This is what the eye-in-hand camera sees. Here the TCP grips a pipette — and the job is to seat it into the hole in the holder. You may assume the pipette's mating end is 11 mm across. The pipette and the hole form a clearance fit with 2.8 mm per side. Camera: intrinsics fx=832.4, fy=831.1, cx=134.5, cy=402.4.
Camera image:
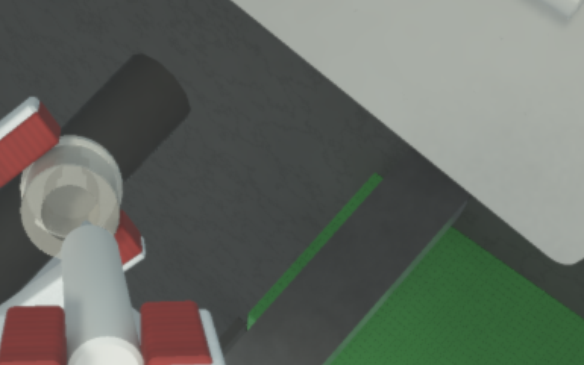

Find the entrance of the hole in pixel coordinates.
(70, 213)
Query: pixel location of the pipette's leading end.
(86, 224)
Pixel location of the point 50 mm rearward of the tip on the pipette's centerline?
(96, 301)
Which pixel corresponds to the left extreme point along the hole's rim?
(40, 212)
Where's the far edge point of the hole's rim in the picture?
(69, 241)
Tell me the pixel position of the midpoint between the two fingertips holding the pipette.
(103, 344)
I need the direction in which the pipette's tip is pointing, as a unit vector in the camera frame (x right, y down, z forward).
[-0.09, -0.51, 0.86]
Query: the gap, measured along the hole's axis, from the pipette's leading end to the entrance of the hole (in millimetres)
17.6 mm
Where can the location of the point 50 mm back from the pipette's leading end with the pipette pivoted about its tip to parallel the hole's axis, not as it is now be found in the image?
(85, 305)
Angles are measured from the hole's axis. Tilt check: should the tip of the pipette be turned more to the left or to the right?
right
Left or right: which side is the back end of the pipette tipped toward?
Right
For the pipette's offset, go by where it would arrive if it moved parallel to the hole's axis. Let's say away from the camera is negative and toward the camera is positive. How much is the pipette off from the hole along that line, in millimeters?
+3.4 mm
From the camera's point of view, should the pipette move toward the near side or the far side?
Toward the far side.
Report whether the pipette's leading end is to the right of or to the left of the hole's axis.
right
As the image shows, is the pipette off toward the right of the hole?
Yes
